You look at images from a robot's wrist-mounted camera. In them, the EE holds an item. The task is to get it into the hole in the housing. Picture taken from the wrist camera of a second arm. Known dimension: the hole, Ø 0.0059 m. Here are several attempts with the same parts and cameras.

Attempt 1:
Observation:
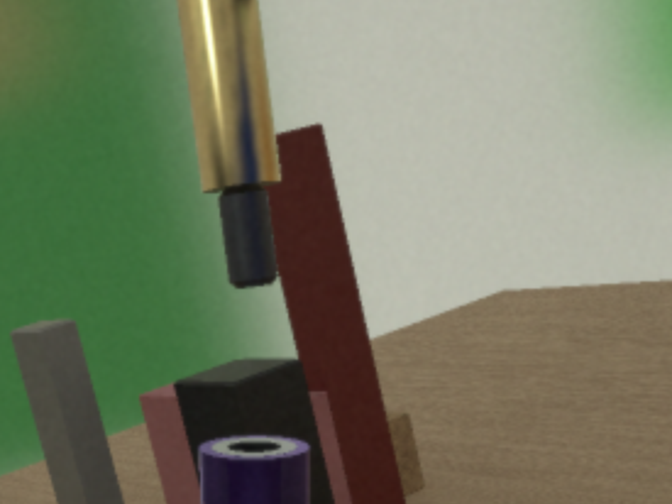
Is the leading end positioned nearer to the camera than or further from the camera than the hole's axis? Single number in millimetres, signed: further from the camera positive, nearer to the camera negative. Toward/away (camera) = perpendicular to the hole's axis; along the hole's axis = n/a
3.3
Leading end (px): (254, 286)
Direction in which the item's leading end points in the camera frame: [0.13, 0.99, 0.11]

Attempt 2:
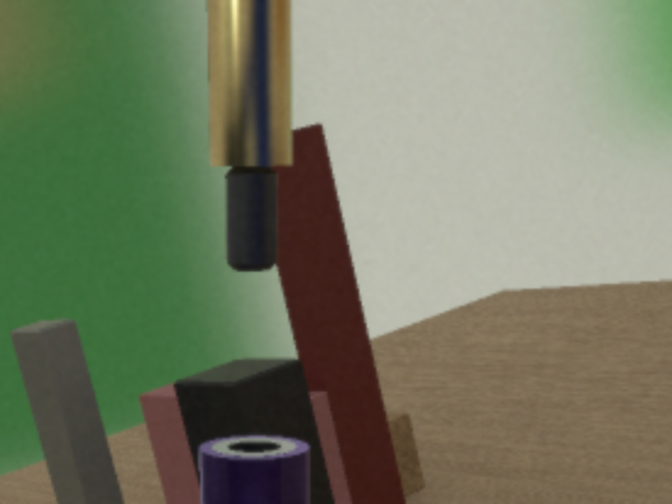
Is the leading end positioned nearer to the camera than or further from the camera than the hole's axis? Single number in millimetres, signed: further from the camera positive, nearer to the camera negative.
0.0
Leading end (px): (252, 269)
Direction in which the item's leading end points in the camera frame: [0.02, 0.98, 0.20]

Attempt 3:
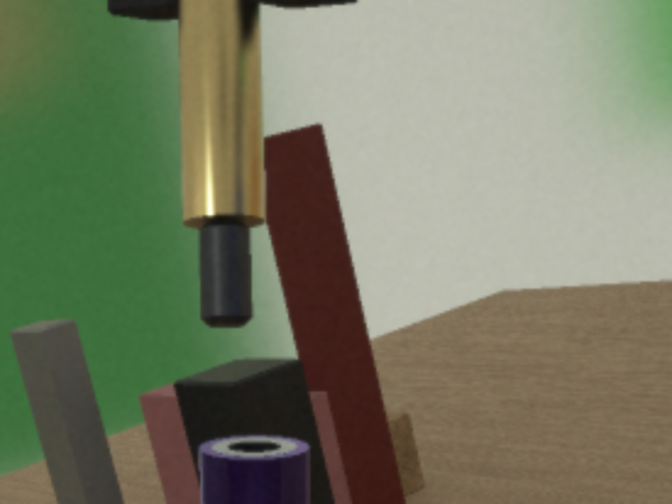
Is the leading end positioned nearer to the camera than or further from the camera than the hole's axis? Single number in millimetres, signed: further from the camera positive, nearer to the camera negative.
-4.6
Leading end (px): (226, 326)
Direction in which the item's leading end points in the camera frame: [0.02, 1.00, -0.04]

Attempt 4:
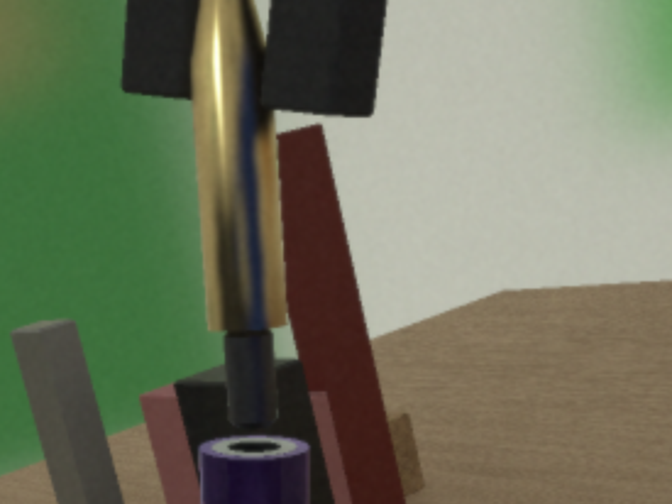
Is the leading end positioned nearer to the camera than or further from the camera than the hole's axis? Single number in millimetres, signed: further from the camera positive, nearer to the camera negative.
0.0
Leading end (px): (254, 426)
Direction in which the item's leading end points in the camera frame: [0.07, 0.98, 0.17]

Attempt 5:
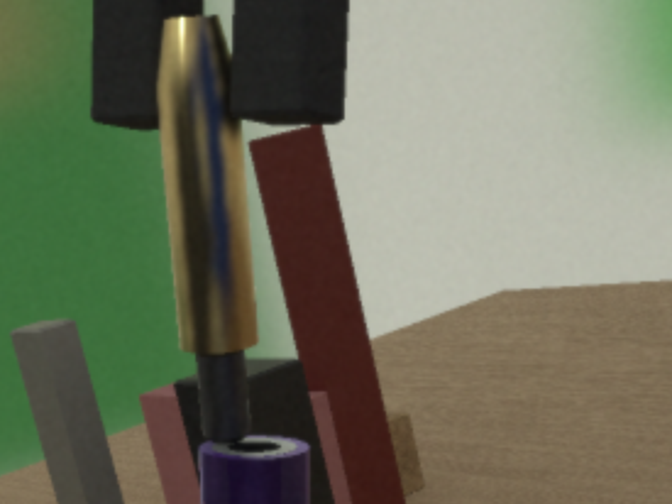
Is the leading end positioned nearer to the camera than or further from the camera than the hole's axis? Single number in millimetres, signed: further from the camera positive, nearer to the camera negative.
2.9
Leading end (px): (227, 438)
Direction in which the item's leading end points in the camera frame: [0.08, 0.95, 0.29]

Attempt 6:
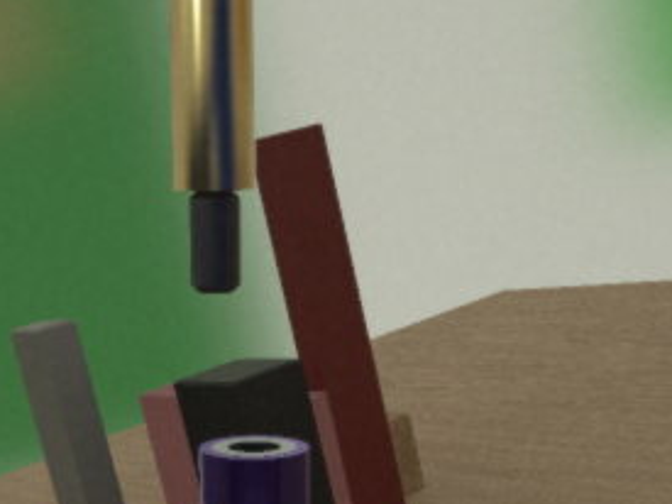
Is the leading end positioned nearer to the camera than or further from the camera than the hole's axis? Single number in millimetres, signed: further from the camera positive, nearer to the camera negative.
1.4
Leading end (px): (216, 292)
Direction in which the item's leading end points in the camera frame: [0.02, 0.98, 0.20]

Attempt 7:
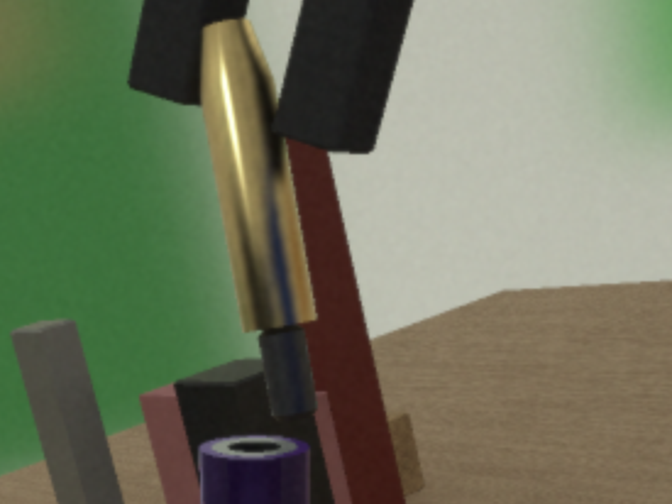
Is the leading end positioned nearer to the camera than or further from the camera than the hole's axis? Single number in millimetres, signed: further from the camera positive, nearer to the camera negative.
8.5
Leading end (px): (296, 418)
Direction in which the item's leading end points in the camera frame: [0.18, 0.98, 0.09]

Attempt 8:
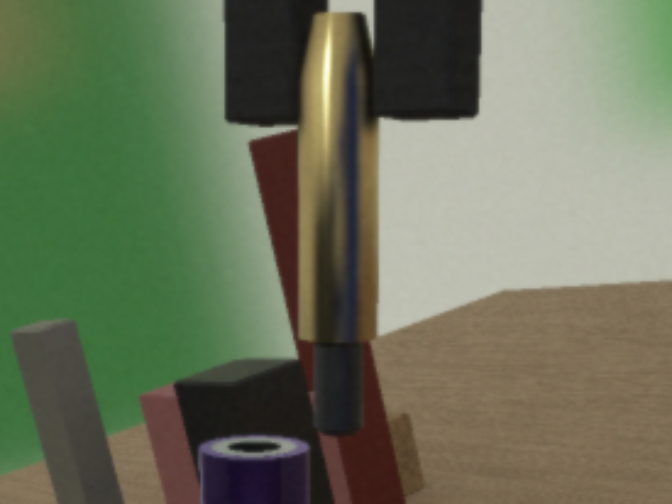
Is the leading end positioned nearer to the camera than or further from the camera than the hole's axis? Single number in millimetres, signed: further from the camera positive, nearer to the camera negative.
4.5
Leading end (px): (338, 433)
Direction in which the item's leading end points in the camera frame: [0.02, 0.98, 0.20]
